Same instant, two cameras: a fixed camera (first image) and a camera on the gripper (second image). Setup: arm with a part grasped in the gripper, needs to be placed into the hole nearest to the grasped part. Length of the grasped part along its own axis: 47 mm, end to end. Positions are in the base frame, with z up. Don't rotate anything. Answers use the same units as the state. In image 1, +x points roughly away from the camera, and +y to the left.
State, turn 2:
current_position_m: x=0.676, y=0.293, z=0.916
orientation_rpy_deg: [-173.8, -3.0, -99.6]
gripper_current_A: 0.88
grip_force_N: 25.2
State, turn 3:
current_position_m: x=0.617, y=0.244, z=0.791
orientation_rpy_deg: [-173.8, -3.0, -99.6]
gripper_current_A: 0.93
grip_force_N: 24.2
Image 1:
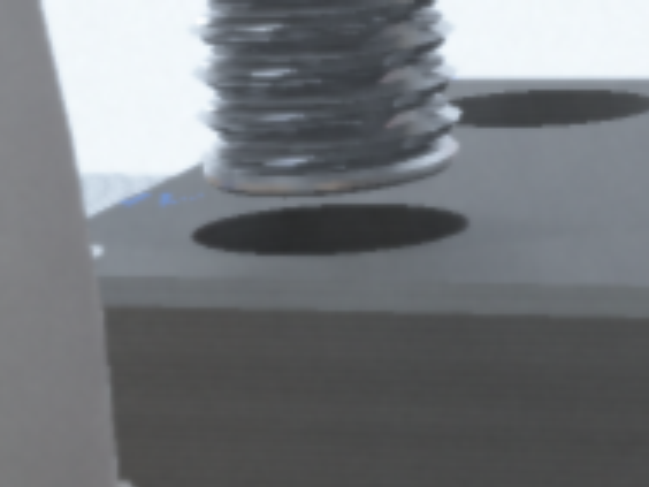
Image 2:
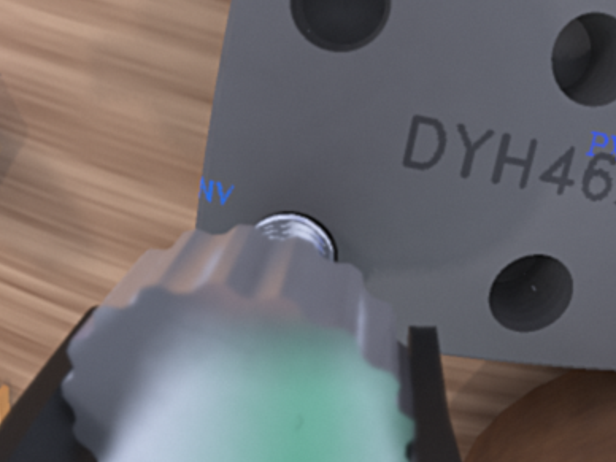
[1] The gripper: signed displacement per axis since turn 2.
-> x=-0.059, y=-0.049, z=-0.125
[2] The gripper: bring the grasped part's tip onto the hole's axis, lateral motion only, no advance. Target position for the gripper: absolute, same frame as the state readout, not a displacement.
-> x=0.616, y=0.244, z=0.791
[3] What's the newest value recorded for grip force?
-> 24.2 N
